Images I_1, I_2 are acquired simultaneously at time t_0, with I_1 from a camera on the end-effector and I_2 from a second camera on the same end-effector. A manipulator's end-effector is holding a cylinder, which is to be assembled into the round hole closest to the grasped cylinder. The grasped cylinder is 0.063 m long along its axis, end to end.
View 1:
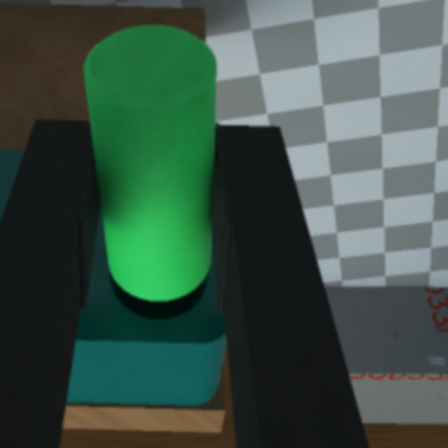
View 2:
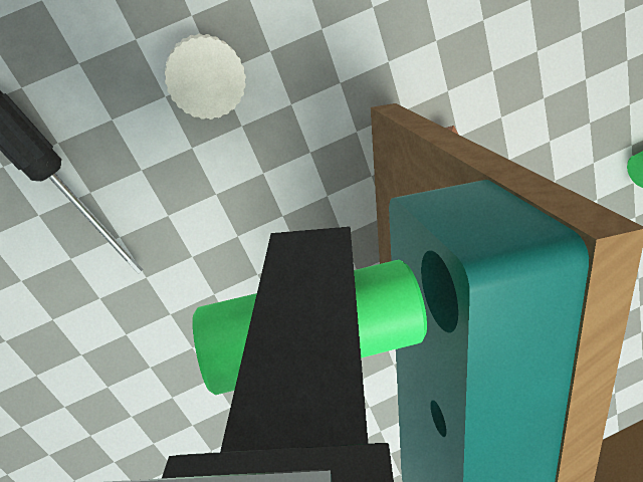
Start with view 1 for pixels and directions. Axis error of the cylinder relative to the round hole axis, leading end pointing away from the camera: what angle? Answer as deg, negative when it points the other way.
-2.8
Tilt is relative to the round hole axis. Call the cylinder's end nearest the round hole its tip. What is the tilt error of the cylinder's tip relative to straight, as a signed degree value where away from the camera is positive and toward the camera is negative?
-2.8°
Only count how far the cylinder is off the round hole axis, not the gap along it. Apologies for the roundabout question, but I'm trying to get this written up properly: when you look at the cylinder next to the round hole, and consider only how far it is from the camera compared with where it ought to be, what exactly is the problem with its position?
It's too close to the camera
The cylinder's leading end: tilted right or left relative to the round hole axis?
right
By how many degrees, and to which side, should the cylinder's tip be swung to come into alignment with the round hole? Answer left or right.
2.8 degrees, left
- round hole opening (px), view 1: [158, 273]
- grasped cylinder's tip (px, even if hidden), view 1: [159, 258]
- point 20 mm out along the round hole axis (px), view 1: [160, 228]
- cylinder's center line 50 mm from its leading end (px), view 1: [152, 110]
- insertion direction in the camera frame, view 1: [-0.02, 0.74, 0.67]
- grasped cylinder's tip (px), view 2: [412, 299]
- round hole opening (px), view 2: [438, 291]
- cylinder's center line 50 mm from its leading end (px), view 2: [248, 340]
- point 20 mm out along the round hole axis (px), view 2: [376, 305]
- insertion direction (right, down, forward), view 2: [0.96, -0.20, 0.17]
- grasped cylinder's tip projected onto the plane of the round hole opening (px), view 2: [440, 293]
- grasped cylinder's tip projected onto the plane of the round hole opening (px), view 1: [159, 277]
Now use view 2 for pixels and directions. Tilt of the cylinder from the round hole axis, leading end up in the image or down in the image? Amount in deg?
up, 0.6 degrees
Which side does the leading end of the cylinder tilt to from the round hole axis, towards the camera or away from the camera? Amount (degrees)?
towards, 3.9 degrees
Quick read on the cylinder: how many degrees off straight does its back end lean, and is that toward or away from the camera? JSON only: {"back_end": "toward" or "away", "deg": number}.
{"back_end": "away", "deg": 3.9}
